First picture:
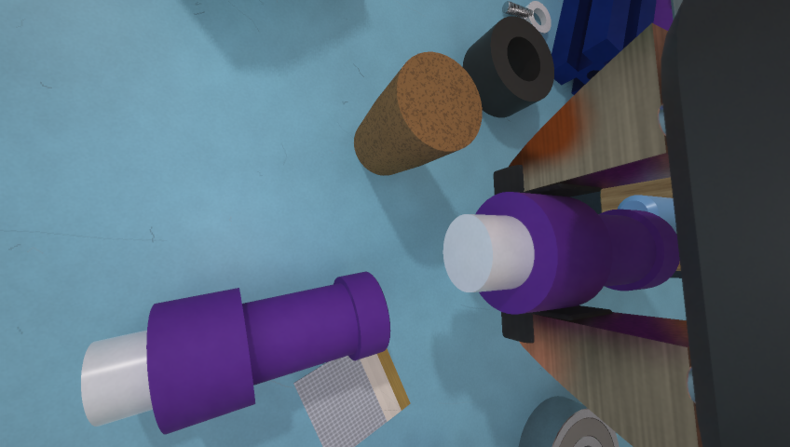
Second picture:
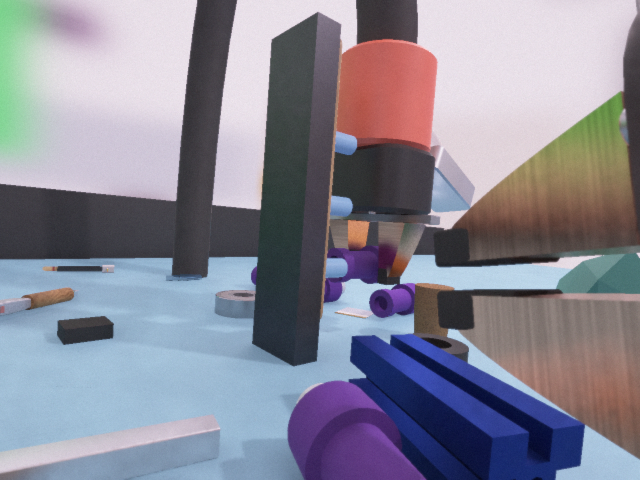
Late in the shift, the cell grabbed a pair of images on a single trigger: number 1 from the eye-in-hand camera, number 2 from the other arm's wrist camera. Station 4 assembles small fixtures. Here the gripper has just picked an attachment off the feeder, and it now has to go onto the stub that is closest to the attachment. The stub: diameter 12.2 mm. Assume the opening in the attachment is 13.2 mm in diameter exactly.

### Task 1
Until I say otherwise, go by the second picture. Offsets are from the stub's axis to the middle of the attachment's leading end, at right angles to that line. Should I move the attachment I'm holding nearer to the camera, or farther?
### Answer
I should move it nearer.
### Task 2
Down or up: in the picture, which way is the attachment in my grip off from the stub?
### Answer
up
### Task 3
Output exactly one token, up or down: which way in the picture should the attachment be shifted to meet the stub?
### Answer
down
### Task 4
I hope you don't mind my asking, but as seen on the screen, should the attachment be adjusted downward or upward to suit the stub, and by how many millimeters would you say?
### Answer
Downward, 1.8 mm
